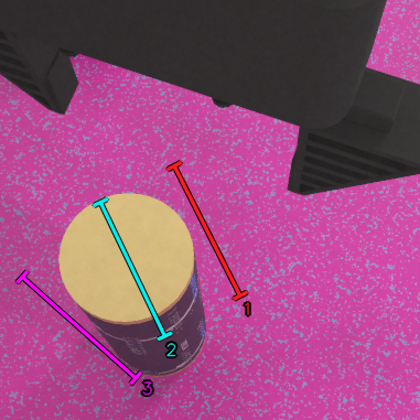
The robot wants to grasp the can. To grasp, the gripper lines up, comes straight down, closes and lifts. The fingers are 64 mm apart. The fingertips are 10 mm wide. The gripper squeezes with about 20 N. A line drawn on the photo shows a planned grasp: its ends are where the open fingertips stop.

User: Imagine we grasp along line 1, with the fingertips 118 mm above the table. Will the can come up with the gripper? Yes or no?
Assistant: No
